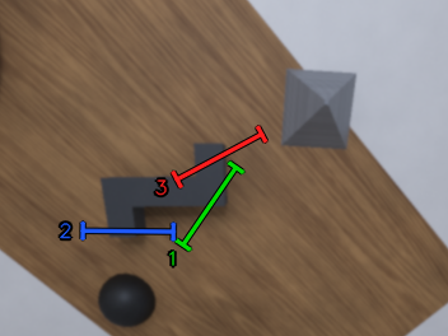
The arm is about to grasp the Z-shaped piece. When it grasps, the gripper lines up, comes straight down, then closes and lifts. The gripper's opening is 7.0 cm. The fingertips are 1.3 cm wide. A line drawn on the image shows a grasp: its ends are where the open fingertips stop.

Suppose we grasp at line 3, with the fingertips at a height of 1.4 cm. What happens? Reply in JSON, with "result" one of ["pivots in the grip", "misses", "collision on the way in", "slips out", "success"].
{"result": "collision on the way in"}
